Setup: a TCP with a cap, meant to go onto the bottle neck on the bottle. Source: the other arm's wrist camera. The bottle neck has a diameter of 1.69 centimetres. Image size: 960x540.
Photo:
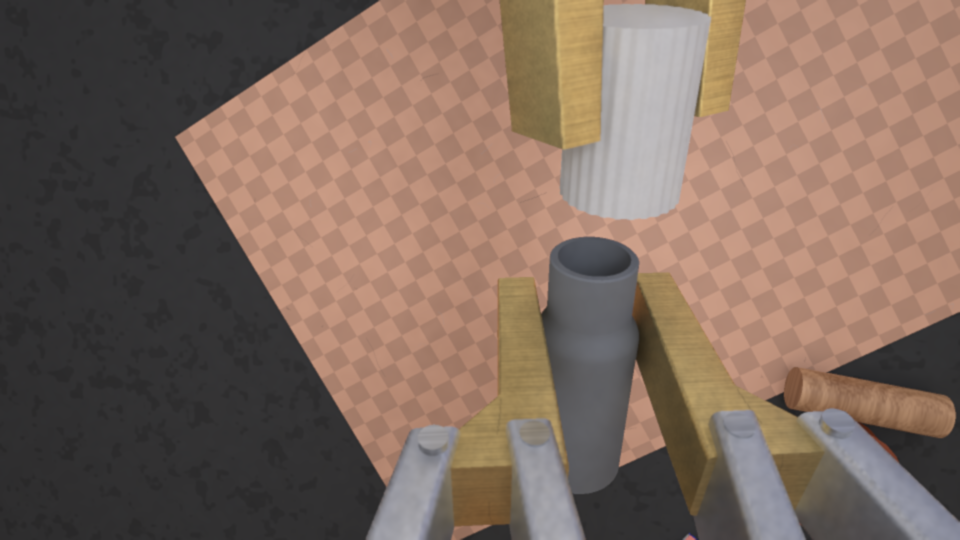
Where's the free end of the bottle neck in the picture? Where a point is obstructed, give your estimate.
[594, 257]

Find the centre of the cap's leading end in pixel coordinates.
[618, 192]

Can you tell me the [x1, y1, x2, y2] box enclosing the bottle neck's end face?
[549, 235, 639, 281]

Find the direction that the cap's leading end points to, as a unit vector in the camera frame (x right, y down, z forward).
[0.01, 0.85, 0.53]

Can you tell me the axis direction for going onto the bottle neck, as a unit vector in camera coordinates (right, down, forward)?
[0.01, 0.85, 0.53]

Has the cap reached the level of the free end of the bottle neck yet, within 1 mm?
no

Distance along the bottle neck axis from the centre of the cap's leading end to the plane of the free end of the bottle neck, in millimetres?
11.1 mm

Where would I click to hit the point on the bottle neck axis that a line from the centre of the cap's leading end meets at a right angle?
[599, 204]

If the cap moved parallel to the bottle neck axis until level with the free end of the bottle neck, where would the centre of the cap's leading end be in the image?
[612, 244]

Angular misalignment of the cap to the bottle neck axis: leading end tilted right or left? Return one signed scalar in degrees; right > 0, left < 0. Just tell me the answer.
0

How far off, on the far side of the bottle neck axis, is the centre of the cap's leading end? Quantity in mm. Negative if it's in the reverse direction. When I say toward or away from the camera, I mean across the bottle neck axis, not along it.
5.8
